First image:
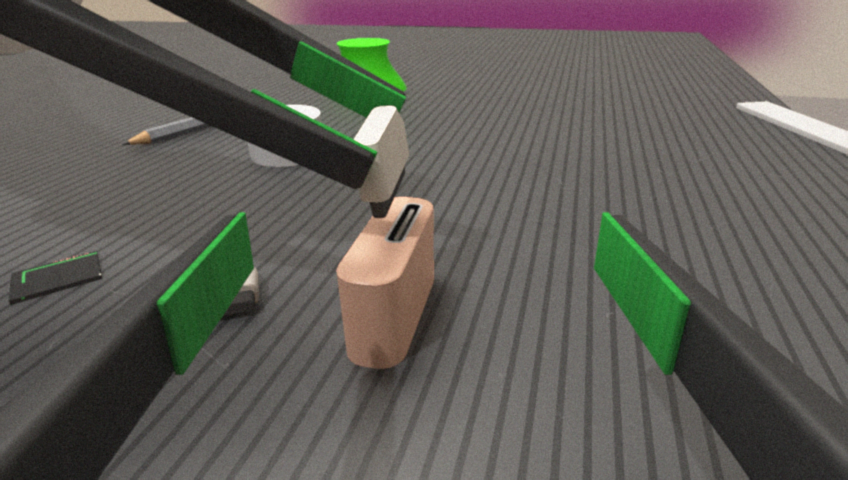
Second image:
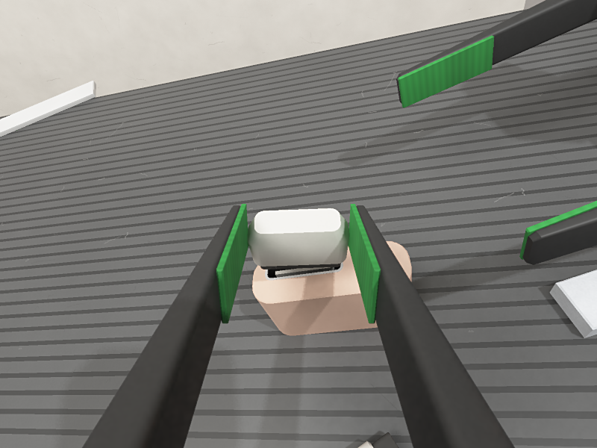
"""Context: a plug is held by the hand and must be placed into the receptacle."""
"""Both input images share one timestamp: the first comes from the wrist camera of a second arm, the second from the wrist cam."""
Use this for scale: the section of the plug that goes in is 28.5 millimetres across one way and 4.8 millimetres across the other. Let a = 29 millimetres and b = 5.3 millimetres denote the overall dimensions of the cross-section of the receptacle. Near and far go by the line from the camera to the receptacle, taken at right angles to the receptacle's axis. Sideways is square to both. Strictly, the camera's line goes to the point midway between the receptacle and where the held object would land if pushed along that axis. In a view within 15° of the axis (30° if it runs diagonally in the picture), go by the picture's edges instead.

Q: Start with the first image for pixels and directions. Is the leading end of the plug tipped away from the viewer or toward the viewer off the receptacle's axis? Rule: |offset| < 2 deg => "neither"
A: away
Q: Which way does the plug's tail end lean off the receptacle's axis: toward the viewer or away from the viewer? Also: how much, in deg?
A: toward, 9 deg
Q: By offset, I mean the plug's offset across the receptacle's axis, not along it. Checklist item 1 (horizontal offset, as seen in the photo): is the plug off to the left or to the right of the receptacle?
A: Left
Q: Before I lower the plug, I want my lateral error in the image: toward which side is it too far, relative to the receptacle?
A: The left.
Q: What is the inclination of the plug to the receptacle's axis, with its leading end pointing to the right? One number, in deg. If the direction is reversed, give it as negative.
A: +7
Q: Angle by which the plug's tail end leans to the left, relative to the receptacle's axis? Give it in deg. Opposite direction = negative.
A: +7
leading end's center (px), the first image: [390, 193]
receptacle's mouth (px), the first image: [404, 221]
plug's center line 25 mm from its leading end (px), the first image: [376, 128]
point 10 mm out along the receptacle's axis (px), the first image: [403, 196]
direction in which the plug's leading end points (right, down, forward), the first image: [0.13, 0.76, 0.63]
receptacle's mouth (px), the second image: [303, 268]
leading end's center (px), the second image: [300, 262]
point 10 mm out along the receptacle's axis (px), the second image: [297, 254]
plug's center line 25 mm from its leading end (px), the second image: [297, 223]
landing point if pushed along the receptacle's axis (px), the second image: [307, 277]
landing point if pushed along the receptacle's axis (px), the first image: [391, 222]
